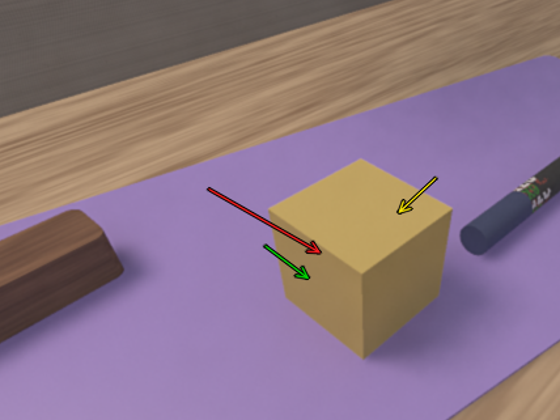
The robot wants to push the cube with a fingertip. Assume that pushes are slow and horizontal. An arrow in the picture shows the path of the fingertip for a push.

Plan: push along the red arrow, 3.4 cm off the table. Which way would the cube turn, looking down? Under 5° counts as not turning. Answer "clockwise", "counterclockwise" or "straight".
counterclockwise
